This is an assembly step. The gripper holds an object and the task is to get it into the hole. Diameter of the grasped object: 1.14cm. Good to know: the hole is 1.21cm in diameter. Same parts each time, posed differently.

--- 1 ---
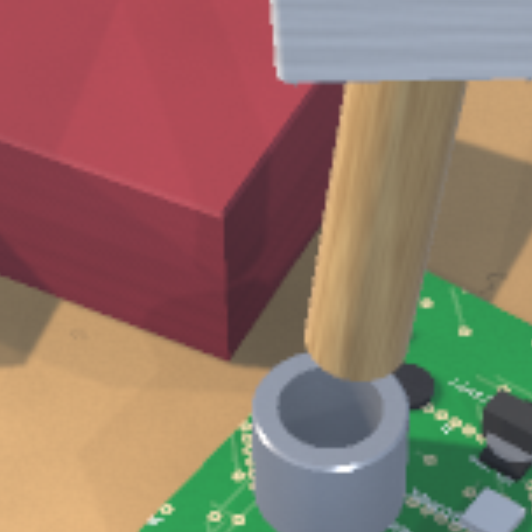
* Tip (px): (356, 340)
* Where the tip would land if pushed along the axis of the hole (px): (354, 406)

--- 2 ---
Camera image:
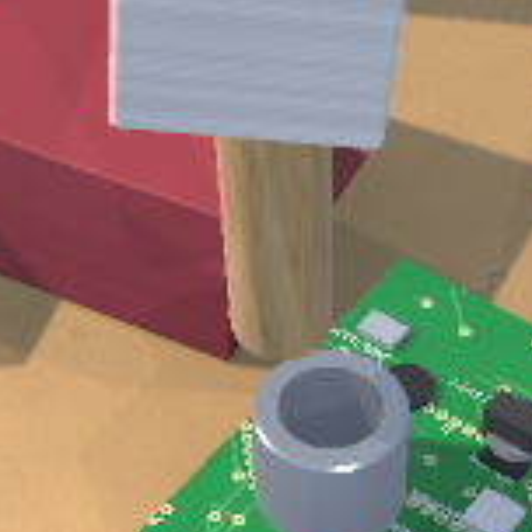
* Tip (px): (281, 316)
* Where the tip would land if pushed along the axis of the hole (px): (282, 389)

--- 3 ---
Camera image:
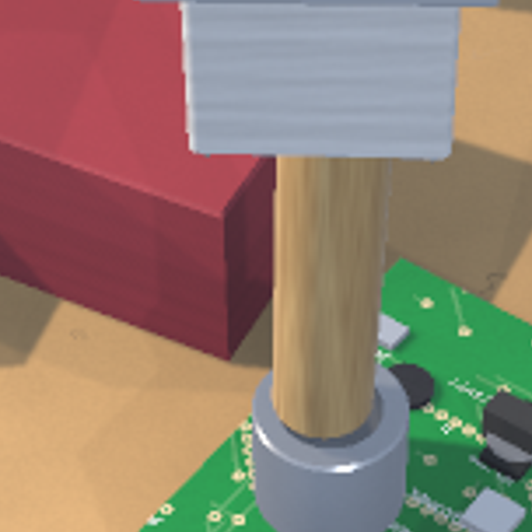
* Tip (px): (322, 397)
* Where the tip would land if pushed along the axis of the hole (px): (322, 415)

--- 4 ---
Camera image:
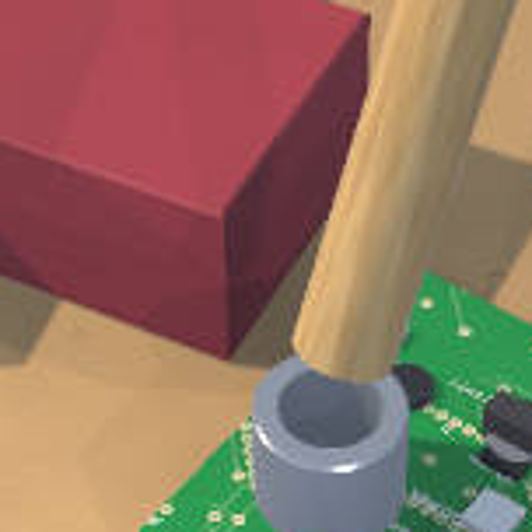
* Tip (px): (343, 350)
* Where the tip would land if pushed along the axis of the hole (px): (341, 422)

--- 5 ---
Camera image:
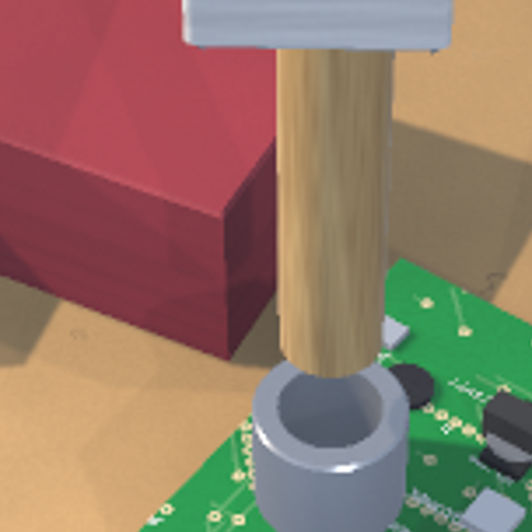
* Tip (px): (331, 338)
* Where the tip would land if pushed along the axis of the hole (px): (330, 407)

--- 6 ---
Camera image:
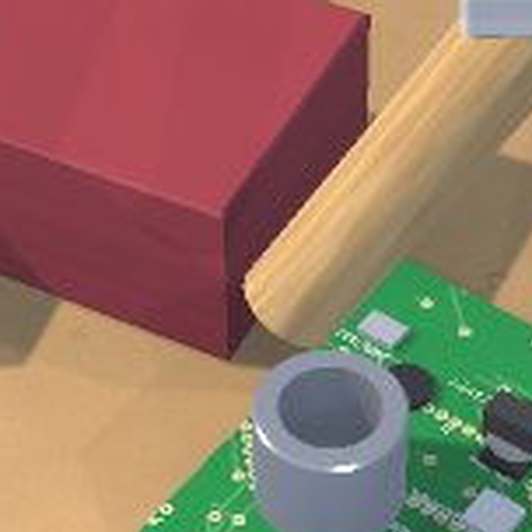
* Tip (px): (288, 306)
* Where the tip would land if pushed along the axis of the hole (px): (289, 402)

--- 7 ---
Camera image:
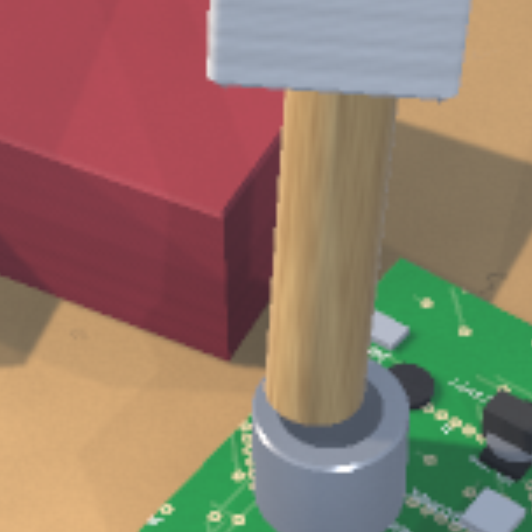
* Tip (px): (314, 389)
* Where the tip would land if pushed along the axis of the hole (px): (314, 395)

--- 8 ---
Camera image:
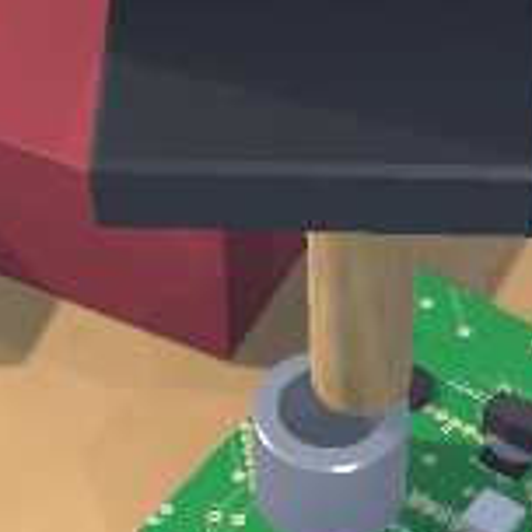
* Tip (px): (361, 373)
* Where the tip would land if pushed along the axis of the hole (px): (360, 387)
